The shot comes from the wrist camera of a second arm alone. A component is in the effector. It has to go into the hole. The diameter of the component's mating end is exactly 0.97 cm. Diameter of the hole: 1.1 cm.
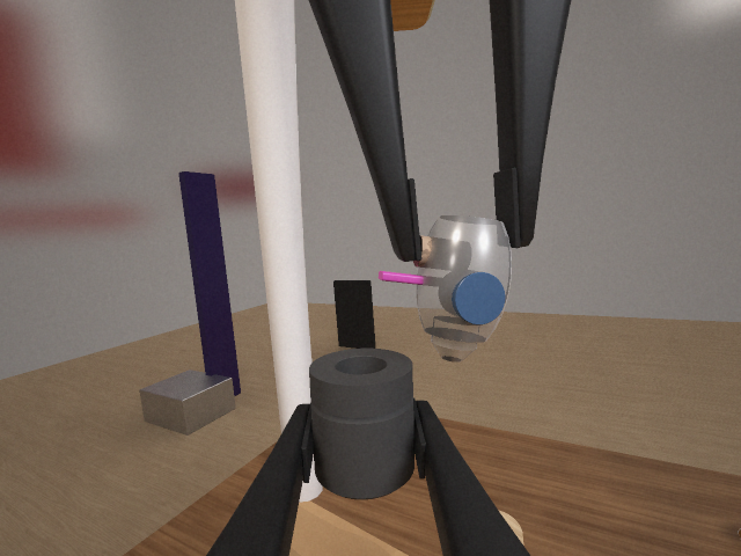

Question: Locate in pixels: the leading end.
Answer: (451, 358)
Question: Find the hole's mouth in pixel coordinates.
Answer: (361, 364)
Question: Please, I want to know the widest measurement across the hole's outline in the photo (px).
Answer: 51 px
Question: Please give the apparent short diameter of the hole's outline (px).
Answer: 18 px
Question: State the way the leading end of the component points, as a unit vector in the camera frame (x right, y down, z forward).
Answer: [-0.12, 0.99, 0.06]
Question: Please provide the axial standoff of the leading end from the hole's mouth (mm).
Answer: 0.5 mm
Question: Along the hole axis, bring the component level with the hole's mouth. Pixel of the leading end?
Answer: (451, 361)
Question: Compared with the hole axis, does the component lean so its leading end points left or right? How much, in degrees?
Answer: left, 8 deg
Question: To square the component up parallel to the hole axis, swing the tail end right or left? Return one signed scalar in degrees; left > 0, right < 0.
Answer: 8
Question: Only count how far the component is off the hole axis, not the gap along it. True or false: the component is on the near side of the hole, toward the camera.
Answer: False
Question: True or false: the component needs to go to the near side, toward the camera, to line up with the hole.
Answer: True
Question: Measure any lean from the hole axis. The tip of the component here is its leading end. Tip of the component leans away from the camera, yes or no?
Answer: No
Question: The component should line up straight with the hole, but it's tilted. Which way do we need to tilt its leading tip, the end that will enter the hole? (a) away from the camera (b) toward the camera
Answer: a
